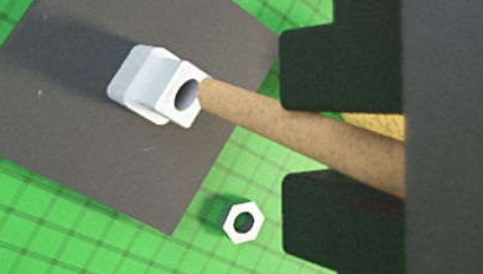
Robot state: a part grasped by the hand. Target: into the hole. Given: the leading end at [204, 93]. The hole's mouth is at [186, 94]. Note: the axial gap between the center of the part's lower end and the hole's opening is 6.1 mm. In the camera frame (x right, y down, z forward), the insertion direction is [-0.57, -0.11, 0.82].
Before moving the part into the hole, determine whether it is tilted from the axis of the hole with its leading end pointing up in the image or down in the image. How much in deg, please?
up, 2°

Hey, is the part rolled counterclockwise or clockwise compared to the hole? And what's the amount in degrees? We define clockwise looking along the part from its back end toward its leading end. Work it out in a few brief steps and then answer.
Across its leading end, its midline runs from [204, 107] to [205, 79]
Matched to the hole, that would run from [197, 105] to [212, 81]
So it's rolled about 32° counterclockwise
=> counterclockwise, 32°

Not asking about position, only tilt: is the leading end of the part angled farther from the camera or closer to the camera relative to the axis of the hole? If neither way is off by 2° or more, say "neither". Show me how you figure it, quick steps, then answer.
If it were straight, the part would be seen about 23° from end-on
It's seen about 22° from end-on
Its back end leans 23 - 22 = 1° closer to the camera, so its leading end points farther from the camera
=> neither

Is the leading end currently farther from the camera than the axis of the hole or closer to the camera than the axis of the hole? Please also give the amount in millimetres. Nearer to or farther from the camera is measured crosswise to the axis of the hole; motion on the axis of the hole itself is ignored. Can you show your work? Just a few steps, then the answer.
Leading end at [204, 93], hole at [186, 94]
Gap along the axis ≈ 6.1 mm
Pushed straight in, it lands at [195, 90]
Its miss has a component of 6.3 px farther from the camera
Scale that way ≈ 3.97 px/mm
Offset = 6.3 / 3.97 = 1.6 mm
=> farther, 1.6 mm

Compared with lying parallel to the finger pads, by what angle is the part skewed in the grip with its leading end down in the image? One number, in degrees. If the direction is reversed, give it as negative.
-8
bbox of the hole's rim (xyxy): [173, 78, 200, 111]
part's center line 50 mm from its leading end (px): [313, 135]
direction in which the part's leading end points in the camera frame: [-0.54, -0.13, 0.83]
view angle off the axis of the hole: 22°
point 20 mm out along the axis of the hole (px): [221, 106]
